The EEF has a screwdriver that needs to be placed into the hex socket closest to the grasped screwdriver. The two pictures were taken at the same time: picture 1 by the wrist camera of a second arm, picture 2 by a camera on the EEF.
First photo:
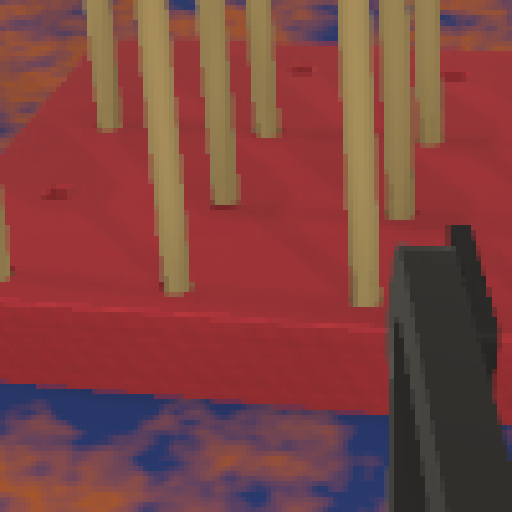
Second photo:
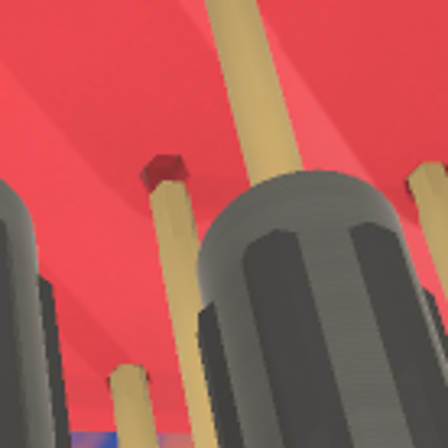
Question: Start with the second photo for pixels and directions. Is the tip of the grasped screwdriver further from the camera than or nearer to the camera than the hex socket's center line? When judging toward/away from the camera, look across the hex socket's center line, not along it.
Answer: further

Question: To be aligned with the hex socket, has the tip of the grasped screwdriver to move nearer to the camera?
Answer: yes

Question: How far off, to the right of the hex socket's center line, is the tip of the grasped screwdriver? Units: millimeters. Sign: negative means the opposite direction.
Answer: 0.0

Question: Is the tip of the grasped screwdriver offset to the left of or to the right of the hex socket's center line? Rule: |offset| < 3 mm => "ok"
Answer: ok
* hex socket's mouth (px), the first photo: (225, 202)
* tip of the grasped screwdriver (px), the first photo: (225, 201)
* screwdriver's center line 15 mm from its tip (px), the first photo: (218, 107)
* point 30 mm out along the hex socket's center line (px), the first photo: (210, 12)
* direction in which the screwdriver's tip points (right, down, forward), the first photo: [0.08, 0.87, 0.49]
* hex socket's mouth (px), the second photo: (165, 175)
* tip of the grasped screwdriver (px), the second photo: (169, 195)
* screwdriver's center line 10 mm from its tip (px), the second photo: (180, 253)
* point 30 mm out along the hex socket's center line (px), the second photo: (202, 361)
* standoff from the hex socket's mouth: 1.1 mm
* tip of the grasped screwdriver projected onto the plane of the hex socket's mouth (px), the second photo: (168, 189)
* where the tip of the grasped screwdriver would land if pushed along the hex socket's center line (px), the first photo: (226, 207)
